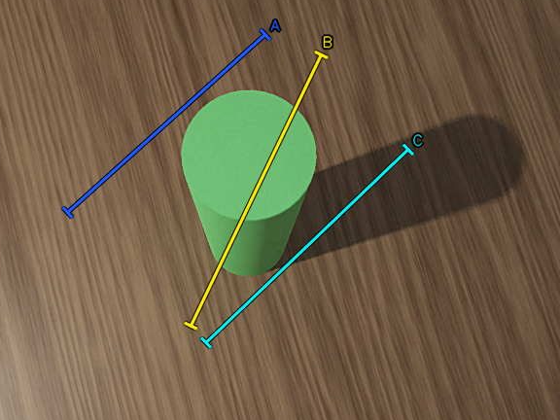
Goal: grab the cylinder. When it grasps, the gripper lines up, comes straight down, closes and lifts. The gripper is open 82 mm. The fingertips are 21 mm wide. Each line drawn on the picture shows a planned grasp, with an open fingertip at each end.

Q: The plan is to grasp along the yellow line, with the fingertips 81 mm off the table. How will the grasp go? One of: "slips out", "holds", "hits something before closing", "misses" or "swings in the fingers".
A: holds
